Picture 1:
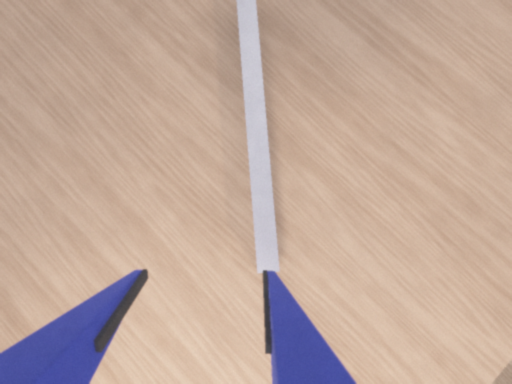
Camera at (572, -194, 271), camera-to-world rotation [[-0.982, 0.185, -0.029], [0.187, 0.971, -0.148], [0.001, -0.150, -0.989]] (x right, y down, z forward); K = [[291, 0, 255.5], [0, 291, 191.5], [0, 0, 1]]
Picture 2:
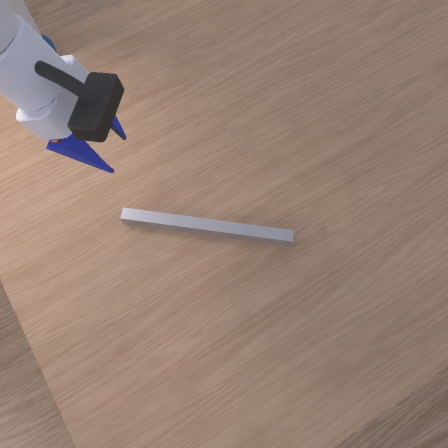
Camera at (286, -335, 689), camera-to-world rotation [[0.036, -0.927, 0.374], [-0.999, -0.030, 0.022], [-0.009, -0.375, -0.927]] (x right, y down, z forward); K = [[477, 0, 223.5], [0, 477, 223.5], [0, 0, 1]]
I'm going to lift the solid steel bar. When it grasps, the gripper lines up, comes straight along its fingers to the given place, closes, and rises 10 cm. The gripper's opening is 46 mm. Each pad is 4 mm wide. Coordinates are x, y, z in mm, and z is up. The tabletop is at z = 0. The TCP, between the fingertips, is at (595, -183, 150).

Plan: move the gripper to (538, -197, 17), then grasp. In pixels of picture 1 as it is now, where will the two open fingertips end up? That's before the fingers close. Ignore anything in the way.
(267, 225) and (320, 225)

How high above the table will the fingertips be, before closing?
17 mm

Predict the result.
A finger hits the solid steel bar on the way in.

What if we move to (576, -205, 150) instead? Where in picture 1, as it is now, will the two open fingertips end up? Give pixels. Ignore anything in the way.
(186, 210) and (297, 211)

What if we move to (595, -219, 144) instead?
(142, 188) and (246, 189)

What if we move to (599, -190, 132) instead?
(150, 255) and (248, 255)

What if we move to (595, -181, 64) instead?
(194, 260) and (260, 261)
